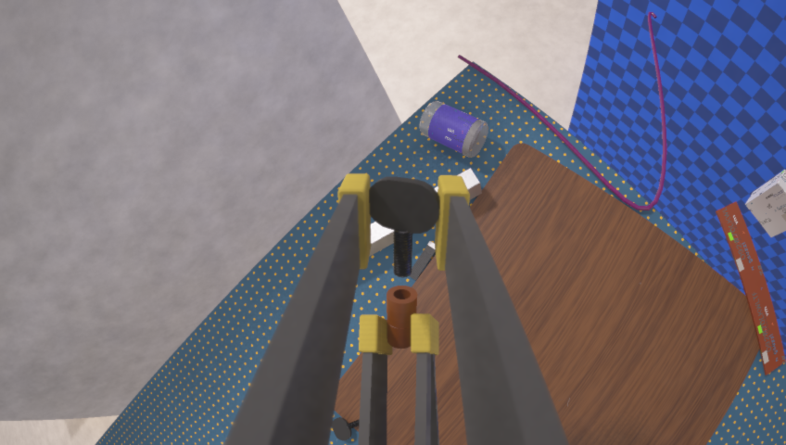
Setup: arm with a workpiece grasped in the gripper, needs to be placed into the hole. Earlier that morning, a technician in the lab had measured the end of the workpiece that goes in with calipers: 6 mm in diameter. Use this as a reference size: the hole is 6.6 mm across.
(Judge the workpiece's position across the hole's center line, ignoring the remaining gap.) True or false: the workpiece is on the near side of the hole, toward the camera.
True

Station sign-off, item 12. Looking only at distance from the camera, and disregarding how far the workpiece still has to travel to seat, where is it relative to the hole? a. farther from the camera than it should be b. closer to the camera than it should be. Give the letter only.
b

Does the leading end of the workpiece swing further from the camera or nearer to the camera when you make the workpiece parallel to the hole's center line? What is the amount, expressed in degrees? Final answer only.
0°

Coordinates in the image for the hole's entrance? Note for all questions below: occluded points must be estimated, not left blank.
[402, 294]

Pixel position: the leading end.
[402, 272]

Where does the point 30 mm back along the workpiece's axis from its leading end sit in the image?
[403, 184]

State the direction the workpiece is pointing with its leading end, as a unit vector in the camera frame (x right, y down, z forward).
[0.00, 0.90, 0.44]

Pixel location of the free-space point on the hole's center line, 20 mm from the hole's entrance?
[402, 249]

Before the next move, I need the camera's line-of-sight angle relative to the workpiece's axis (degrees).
56°

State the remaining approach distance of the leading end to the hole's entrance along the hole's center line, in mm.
20.2 mm

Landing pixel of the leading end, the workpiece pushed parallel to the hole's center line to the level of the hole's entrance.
[401, 320]
